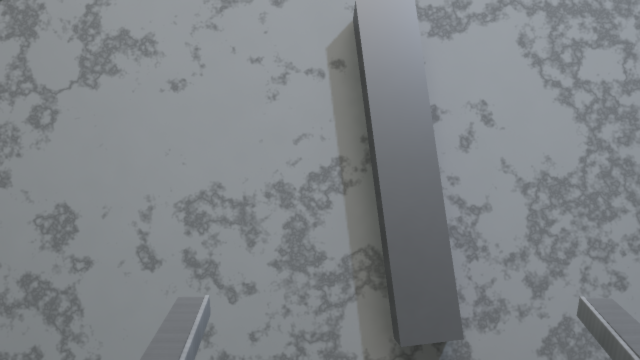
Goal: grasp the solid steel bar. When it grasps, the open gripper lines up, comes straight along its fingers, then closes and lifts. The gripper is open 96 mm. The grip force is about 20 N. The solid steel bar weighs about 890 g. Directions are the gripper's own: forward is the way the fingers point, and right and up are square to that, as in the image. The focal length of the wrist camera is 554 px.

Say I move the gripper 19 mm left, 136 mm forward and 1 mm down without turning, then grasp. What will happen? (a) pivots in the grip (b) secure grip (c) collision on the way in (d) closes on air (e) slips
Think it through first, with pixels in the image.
Open fingertips: (223, 163) and (417, 164)
Their height above the table: 9 mm
Way in: a finger hits the solid steel bar at (425, 179).
Answer: c

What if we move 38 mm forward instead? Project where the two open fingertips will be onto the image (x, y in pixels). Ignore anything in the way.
(232, 244) and (526, 245)

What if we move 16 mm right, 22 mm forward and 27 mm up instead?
(276, 179) and (615, 180)

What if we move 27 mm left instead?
(105, 304) and (472, 305)

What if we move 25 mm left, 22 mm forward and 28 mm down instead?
(147, 346) and (453, 347)

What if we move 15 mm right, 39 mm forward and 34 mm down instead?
(279, 333) and (556, 334)

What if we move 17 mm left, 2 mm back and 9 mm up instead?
(140, 278) and (521, 279)

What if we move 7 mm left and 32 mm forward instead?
(207, 251) and (510, 252)
